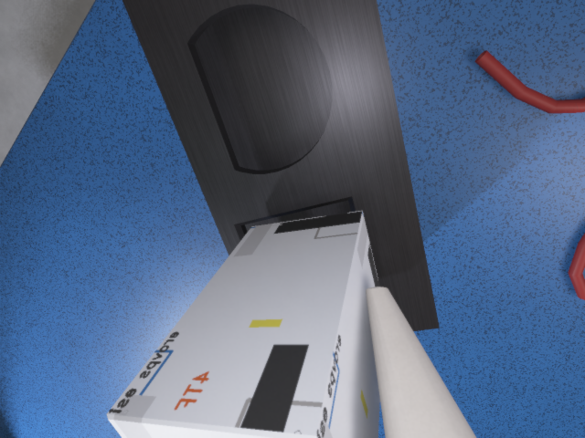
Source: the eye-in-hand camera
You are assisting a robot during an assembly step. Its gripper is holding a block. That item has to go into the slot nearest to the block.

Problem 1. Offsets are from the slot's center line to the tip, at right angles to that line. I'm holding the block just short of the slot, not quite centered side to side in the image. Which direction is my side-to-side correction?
Leftward.
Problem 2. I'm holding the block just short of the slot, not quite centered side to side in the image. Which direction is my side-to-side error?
Rightward.
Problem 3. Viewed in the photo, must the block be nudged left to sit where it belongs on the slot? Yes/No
Yes
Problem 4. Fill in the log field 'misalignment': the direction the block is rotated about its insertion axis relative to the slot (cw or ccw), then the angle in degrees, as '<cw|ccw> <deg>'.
cw 2
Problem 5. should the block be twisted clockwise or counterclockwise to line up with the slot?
counterclockwise
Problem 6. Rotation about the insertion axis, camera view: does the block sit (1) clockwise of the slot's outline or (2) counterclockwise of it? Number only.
1
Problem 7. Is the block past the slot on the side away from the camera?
No
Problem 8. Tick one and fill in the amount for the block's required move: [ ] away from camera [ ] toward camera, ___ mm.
Away from camera, 3.9 mm
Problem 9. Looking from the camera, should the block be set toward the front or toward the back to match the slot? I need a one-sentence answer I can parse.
It should be set toward the back.
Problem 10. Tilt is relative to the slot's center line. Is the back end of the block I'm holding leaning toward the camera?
No.
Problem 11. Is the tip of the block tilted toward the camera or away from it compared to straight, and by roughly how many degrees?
Toward the camera, 6°
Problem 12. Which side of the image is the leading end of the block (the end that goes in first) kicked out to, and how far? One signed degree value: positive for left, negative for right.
-6°
